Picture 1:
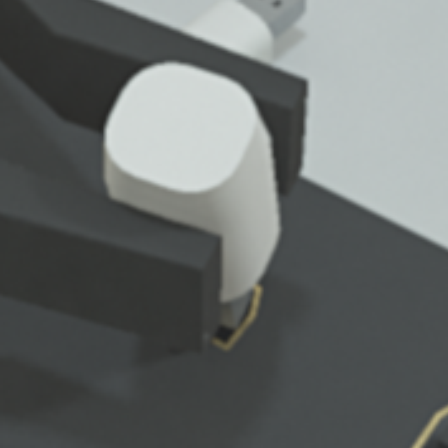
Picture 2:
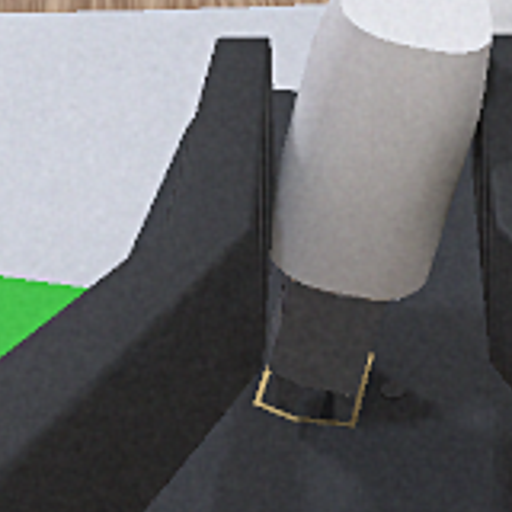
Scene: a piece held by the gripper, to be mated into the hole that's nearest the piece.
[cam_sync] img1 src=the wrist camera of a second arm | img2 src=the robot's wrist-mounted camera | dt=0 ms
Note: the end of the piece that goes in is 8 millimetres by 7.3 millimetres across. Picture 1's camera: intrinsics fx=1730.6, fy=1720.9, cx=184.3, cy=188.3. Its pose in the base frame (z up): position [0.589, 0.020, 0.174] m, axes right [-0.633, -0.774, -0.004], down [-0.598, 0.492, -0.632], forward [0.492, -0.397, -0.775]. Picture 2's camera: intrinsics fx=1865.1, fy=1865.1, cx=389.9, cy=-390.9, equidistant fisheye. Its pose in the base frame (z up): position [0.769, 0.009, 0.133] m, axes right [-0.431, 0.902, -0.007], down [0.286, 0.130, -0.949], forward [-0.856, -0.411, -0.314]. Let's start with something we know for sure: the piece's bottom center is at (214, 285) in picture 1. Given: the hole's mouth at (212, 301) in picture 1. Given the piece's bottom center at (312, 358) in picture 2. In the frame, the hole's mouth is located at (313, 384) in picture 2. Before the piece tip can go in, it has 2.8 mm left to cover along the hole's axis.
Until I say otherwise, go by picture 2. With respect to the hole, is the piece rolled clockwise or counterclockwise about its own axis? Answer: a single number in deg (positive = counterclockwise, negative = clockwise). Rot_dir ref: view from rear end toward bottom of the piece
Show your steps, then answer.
Across its bottom, its midline runs from (268, 350) to (356, 365)
Matched to the hole, that would run from (268, 345) to (355, 370)
So it's rolled about 10° counterclockwise
Answer: 10
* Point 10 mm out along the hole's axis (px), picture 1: (213, 242)
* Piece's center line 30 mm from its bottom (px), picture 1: (185, 151)
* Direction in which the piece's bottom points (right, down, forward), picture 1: [0.10, 0.44, 0.89]
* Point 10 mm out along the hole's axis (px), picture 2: (309, 292)
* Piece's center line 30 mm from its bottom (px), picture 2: (400, 57)
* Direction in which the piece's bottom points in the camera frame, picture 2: [-0.24, 0.93, 0.29]
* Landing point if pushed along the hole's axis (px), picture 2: (313, 383)
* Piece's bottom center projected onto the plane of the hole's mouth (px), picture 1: (213, 302)

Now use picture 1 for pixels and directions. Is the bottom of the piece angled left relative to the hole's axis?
No

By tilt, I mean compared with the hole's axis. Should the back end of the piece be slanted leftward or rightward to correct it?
It should be slanted rightward.
